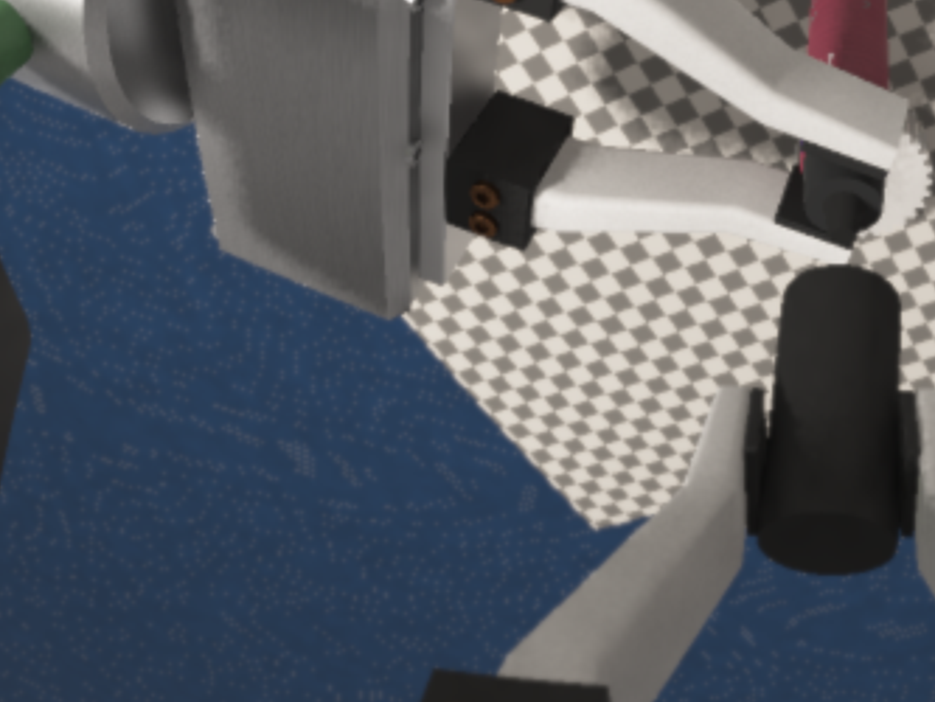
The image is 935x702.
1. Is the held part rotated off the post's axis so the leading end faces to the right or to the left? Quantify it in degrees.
Right, 1.1 deg
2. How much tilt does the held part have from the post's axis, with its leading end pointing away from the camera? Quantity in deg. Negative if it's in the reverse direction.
+0.3
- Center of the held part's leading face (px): (841, 302)
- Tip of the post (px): (843, 237)
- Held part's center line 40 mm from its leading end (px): (827, 537)
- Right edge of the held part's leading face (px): (900, 305)
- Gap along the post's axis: 12.0 mm
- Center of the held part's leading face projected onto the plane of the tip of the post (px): (842, 245)
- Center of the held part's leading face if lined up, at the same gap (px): (841, 295)
